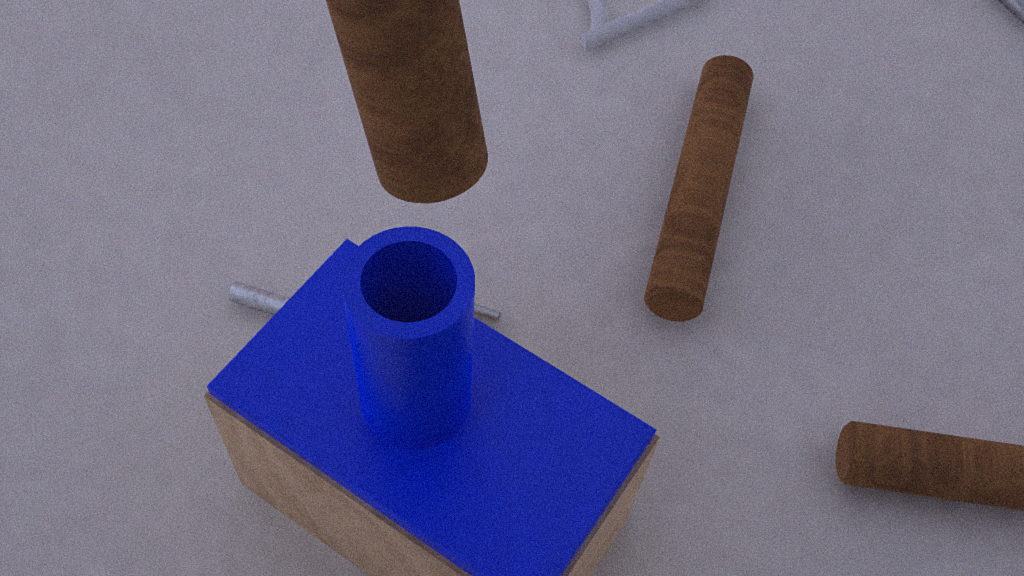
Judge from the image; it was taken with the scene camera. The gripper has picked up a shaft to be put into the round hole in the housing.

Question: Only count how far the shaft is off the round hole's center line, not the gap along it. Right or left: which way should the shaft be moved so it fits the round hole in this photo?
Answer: left
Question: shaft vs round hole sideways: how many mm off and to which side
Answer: 5.5 mm, right
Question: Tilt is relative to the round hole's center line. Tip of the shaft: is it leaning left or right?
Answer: Right.
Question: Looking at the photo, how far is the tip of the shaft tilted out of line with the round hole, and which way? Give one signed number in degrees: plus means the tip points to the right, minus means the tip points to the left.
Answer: 9°
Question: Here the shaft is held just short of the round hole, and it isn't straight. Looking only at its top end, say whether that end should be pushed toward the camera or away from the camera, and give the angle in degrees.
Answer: Toward the camera, 10°
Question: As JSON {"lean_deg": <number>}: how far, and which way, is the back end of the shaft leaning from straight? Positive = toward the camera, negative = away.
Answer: {"lean_deg": -10}
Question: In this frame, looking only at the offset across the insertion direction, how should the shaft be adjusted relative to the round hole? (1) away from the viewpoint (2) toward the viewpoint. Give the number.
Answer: 1
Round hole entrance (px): [408, 280]
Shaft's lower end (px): [434, 169]
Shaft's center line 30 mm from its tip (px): [398, 21]
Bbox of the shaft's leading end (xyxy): [387, 138, 480, 203]
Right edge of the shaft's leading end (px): [480, 162]
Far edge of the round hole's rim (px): [407, 240]
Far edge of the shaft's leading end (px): [433, 138]
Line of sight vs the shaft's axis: 48 degrees
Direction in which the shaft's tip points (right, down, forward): [0.12, 0.65, 0.75]
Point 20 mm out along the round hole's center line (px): [405, 222]
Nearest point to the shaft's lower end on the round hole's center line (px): [401, 158]
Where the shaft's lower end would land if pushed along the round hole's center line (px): [436, 290]
